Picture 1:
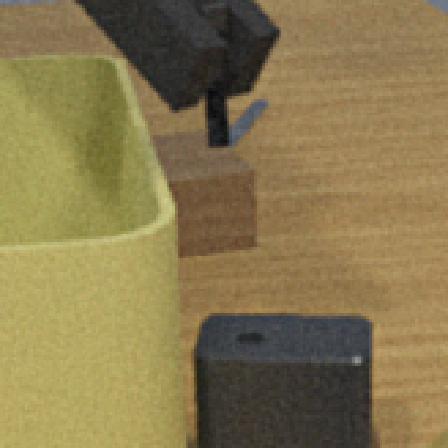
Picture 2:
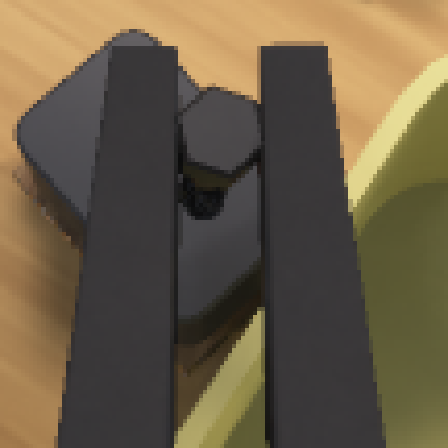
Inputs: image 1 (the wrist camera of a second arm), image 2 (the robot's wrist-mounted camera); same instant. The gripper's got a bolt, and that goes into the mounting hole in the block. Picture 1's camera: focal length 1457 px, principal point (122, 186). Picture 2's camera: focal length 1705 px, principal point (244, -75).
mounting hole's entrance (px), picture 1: (250, 337)
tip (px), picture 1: (219, 145)
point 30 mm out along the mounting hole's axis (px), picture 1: (246, 195)
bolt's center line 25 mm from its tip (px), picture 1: (208, 21)
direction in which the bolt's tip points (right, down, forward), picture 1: [0.11, 0.93, 0.34]
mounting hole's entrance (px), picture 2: (203, 198)
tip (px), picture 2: (202, 193)
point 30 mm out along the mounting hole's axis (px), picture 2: (200, 146)
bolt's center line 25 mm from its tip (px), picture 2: (218, 140)
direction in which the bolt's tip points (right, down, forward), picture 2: [-0.08, 0.34, 0.94]
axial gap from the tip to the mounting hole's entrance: 39 mm
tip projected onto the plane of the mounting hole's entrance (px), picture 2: (205, 253)
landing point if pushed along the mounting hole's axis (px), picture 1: (226, 328)
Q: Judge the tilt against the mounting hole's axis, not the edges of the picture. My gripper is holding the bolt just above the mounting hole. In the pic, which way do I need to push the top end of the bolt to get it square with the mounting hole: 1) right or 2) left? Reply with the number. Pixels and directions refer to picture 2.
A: 2
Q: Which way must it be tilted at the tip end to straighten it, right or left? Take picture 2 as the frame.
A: right
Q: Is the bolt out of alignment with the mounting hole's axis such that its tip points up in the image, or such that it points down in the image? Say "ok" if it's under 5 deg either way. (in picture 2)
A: ok
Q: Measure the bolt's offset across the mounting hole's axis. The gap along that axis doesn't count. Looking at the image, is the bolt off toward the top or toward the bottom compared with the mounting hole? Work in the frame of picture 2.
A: It's off toward the bottom of the image.
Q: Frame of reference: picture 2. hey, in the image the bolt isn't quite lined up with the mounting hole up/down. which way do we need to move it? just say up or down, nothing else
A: up
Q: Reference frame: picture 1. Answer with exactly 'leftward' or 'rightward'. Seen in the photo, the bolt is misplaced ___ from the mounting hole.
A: leftward
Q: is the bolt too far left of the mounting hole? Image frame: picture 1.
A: yes
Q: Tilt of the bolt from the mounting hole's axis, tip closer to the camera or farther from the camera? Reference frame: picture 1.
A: farther
